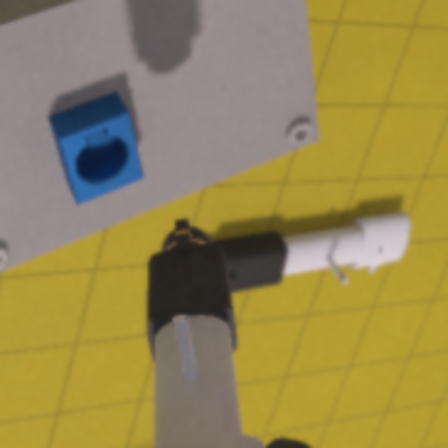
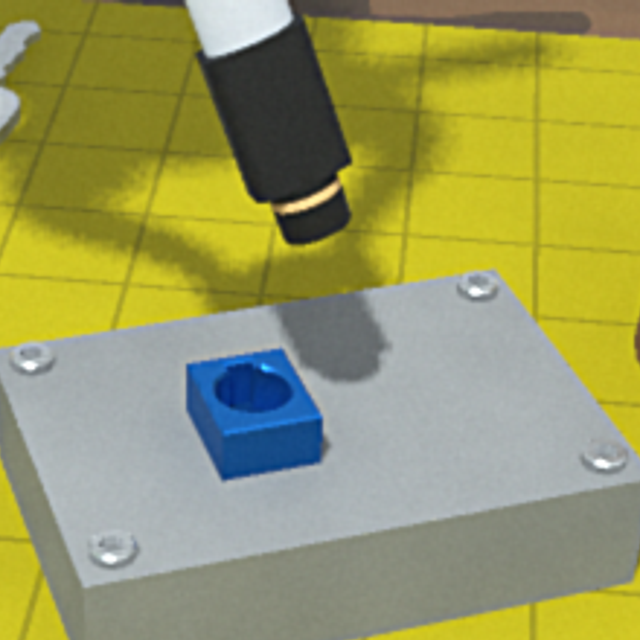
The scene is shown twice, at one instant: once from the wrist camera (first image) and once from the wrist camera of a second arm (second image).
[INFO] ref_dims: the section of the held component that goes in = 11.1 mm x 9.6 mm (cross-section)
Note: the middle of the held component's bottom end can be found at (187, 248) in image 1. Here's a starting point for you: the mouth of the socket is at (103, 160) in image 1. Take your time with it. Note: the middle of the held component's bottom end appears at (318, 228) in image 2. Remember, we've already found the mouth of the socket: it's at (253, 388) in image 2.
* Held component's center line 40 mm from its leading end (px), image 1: (195, 397)
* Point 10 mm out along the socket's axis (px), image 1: (118, 190)
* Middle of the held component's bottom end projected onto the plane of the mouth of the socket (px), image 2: (309, 397)
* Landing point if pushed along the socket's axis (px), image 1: (139, 163)

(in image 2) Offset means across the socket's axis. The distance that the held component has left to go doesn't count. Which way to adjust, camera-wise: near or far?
Far.

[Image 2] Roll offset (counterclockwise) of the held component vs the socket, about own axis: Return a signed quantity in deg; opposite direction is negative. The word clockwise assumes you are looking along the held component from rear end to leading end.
-2

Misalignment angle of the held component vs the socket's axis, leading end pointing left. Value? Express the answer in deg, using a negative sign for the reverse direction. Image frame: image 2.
-22

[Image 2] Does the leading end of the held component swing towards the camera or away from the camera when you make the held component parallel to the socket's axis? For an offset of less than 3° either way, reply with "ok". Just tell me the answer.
Away

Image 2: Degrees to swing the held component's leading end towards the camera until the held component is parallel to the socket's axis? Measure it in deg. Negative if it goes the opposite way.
-10

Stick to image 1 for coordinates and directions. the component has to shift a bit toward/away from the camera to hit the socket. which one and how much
toward, 6 mm

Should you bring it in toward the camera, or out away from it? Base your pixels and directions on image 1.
In toward the camera
